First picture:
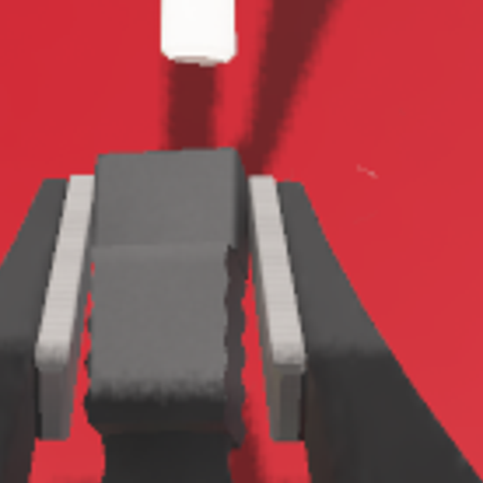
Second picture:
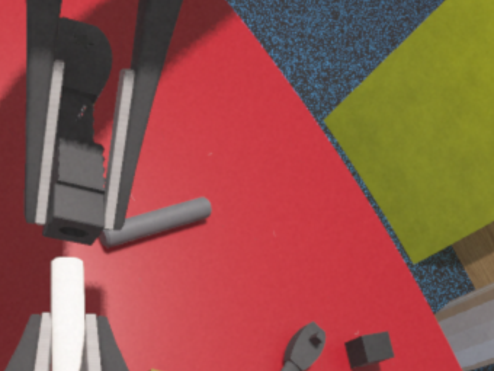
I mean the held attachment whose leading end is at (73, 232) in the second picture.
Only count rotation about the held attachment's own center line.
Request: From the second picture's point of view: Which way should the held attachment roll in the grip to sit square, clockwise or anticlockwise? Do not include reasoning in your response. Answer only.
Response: Anticlockwise
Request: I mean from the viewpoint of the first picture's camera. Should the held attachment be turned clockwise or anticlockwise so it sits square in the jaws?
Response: Clockwise
